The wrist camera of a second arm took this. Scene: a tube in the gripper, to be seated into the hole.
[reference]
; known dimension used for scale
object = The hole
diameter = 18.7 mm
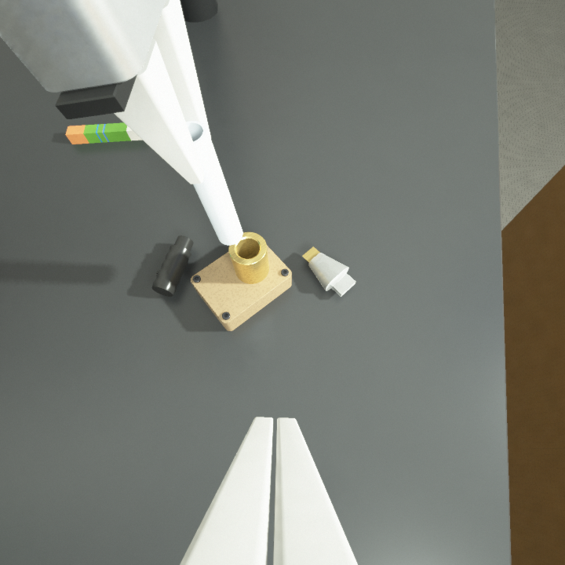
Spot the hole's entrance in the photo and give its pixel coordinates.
[247, 247]

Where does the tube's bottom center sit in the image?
[230, 234]

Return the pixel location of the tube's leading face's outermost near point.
[232, 244]

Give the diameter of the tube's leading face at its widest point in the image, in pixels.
25 px

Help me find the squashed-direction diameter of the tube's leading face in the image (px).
20 px

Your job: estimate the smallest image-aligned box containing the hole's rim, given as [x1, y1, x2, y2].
[235, 237, 259, 258]

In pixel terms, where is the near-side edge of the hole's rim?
[250, 257]

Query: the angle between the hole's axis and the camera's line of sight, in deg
32 degrees

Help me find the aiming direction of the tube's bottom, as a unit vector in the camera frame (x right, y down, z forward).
[0.09, 0.44, 0.89]

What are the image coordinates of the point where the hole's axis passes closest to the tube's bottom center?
[245, 235]

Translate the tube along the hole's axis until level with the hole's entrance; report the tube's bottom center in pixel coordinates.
[233, 247]

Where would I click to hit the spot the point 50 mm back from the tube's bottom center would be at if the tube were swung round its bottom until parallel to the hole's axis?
[217, 189]

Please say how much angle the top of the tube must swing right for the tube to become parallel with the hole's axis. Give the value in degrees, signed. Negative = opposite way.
+4

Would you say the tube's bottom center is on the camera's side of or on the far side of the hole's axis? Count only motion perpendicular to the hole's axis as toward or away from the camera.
Far side

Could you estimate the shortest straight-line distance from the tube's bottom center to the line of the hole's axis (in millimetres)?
11 mm
